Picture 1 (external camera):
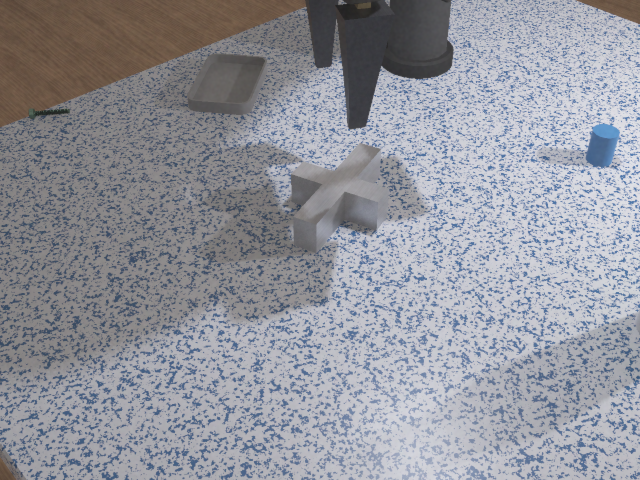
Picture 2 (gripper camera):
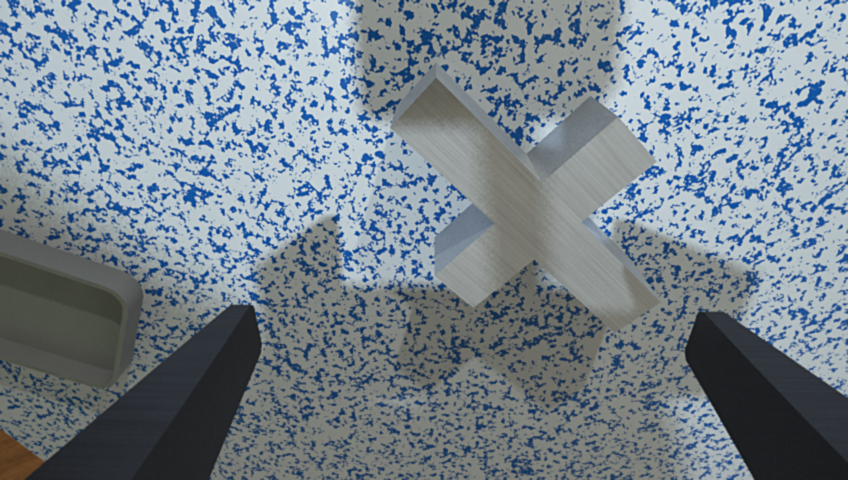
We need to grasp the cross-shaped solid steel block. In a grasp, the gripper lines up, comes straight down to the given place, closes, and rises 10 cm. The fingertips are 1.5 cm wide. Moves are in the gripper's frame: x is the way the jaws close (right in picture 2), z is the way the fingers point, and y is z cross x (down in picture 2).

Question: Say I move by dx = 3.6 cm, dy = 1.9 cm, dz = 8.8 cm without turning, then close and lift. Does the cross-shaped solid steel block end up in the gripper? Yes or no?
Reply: Yes

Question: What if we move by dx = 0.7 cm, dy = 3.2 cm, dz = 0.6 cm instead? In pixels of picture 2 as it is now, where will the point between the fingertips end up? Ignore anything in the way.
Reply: (490, 400)

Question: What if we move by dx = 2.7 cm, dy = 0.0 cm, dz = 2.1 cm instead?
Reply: (562, 281)

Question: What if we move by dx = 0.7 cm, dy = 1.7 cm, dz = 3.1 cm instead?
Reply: (485, 307)
